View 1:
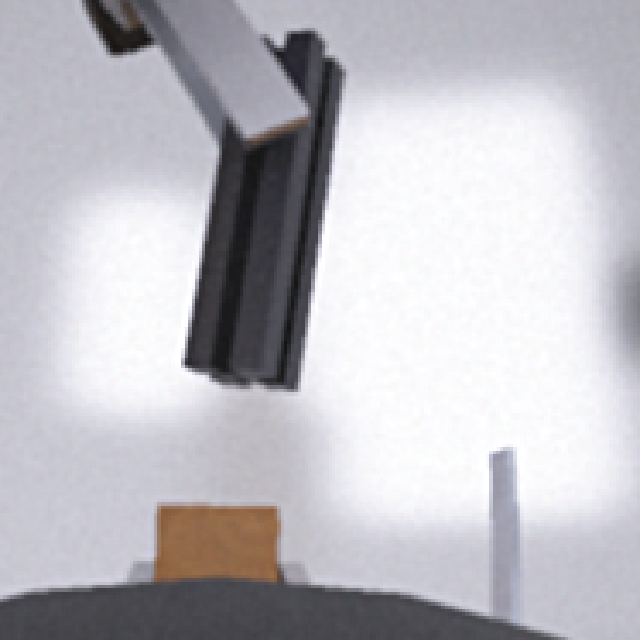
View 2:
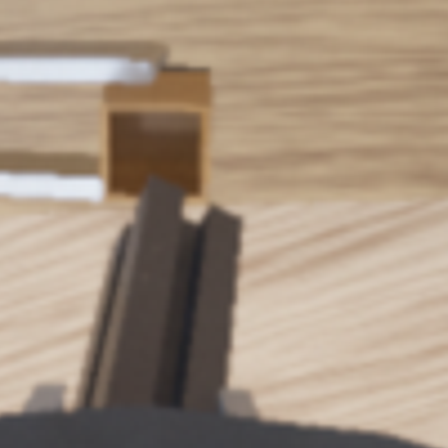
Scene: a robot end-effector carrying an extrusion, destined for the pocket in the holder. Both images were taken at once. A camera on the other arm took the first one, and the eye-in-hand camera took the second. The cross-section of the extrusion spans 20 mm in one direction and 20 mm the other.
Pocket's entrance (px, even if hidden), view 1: [222, 513]
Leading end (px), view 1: [240, 379]
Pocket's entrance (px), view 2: [156, 154]
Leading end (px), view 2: [176, 232]
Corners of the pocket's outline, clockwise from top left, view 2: [108, 108], [206, 111], [202, 198], [108, 195]
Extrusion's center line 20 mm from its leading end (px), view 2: [165, 295]
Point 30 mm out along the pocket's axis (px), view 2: [155, 216]
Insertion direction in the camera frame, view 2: [0.01, -0.61, 0.80]
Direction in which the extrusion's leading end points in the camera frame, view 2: [0.12, -0.71, 0.70]
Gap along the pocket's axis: 31.0 mm
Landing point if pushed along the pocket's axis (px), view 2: [174, 166]
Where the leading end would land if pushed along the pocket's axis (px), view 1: [237, 515]

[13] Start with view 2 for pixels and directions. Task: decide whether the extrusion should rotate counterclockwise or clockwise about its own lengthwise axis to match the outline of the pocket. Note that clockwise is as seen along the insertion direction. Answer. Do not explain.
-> Counterclockwise

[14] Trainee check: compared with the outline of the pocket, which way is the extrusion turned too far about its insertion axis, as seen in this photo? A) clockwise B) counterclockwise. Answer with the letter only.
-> A

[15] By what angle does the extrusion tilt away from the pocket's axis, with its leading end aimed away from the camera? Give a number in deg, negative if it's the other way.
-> -7.9

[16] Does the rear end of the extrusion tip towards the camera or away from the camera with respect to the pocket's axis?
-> Away

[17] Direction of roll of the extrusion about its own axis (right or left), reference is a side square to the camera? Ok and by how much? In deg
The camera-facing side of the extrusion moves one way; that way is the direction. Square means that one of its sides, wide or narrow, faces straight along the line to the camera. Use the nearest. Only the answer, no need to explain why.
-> 18.2° right

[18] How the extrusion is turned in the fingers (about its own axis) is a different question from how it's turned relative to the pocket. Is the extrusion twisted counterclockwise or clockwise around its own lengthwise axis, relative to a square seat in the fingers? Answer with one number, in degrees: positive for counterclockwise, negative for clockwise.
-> -23.6

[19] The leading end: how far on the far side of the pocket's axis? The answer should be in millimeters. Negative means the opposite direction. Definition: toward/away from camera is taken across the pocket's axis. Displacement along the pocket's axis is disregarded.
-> 3.1

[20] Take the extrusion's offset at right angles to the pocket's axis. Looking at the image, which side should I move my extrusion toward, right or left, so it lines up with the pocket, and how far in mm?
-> Left, 4.1 mm

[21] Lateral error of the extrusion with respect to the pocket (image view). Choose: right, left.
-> Right

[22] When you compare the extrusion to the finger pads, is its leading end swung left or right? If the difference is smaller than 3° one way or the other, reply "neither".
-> Right

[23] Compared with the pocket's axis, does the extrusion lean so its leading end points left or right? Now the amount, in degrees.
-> 6.4° right
